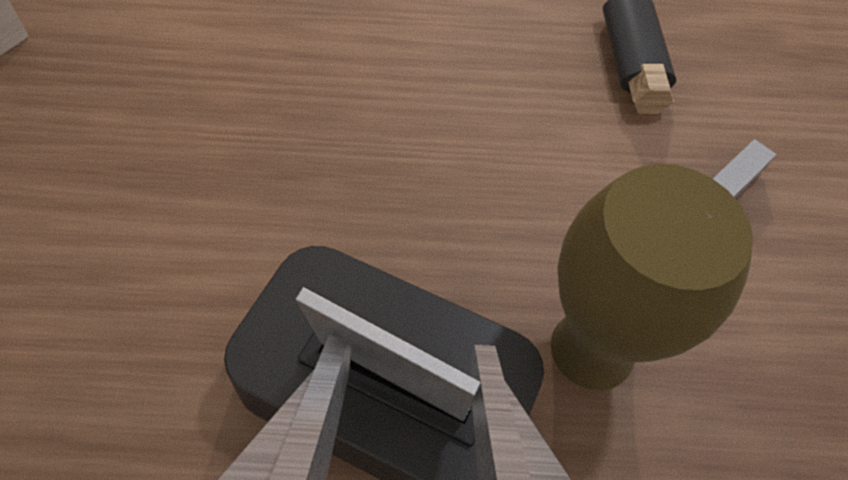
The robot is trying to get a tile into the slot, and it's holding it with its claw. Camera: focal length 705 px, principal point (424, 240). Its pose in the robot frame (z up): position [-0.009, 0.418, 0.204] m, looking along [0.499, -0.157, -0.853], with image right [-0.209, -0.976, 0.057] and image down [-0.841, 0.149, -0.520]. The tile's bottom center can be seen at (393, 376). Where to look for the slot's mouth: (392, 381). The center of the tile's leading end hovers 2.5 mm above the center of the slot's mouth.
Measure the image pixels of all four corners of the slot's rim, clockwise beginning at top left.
(324, 340), (471, 410), (464, 424), (317, 352)

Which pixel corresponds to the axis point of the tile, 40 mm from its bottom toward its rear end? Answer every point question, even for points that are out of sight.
(386, 343)

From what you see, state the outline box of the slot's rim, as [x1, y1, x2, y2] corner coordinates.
[317, 340, 471, 424]

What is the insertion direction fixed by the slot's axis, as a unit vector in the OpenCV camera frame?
[-0.06, 0.52, 0.85]

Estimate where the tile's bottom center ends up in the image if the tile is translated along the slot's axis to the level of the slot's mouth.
(393, 379)

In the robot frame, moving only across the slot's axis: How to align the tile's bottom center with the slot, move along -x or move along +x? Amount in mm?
0 mm

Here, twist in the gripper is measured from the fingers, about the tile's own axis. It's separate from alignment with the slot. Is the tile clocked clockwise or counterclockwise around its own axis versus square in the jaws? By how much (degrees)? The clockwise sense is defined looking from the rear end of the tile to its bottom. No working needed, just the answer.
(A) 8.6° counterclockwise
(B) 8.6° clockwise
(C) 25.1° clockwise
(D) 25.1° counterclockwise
C

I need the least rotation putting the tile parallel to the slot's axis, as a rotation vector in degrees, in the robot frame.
[5, 9, 0]

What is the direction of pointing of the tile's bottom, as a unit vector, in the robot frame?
[0.16, -0.09, -0.98]

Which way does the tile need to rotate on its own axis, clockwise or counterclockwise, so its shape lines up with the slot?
Counterclockwise

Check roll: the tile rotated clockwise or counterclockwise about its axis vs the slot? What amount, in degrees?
Clockwise, 2.4°

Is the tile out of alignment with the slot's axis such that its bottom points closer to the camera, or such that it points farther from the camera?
Farther

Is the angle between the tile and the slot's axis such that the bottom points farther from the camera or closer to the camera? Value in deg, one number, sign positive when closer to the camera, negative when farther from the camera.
-10.1

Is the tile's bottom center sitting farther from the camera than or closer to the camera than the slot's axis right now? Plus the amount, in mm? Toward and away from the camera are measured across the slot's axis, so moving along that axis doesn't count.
0 mm
